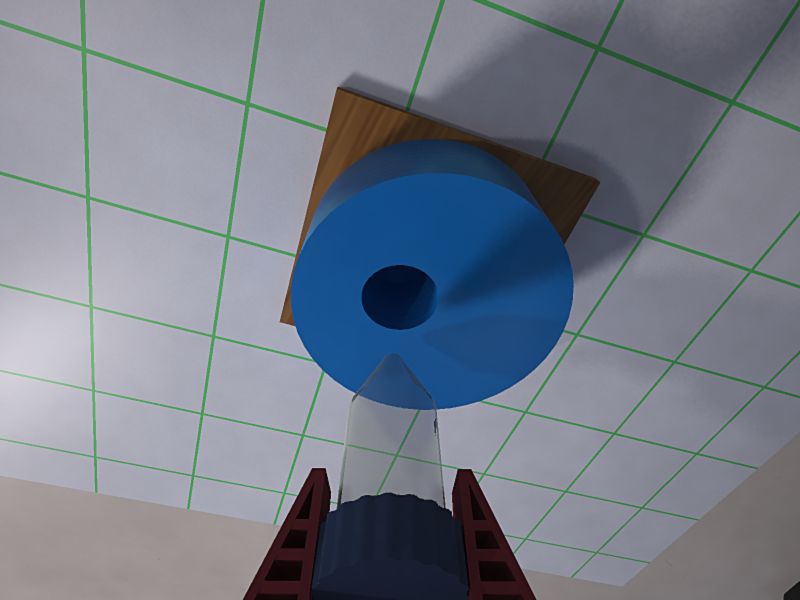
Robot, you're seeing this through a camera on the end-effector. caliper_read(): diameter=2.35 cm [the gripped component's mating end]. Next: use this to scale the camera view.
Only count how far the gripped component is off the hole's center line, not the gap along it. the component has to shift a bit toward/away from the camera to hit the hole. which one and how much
toward, 13.4 mm

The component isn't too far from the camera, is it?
Yes, it is.

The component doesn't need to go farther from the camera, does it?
No, it doesn't.

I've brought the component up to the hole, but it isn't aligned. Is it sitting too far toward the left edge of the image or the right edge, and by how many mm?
The left edge, 2.1 mm

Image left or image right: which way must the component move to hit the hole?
Image right

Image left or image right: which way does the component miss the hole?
Image left
